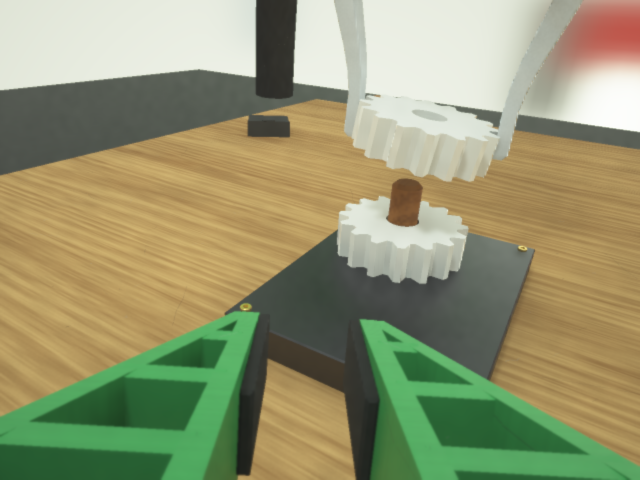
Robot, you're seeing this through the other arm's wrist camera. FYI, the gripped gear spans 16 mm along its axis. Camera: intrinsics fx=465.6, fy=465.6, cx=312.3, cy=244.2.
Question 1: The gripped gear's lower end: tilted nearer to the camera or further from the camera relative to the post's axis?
further

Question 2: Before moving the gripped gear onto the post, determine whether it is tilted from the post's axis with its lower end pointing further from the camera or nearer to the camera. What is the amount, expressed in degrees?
further, 2°

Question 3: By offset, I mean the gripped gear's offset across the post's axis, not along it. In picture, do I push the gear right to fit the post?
No

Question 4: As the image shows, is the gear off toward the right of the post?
Yes

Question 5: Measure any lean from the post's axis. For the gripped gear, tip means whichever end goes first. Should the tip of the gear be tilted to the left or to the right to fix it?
The tip should be tilted to the right.

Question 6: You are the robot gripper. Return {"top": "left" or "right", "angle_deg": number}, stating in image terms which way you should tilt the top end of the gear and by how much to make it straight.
{"top": "left", "angle_deg": 8}
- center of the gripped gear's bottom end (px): (418, 152)
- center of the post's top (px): (408, 182)
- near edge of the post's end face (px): (407, 185)
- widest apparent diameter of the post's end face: 23 px
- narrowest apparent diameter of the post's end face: 7 px
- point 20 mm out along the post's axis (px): (414, 136)
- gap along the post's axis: 13 mm
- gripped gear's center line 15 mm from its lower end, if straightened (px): (423, 116)
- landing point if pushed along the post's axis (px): (413, 182)
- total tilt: 8°
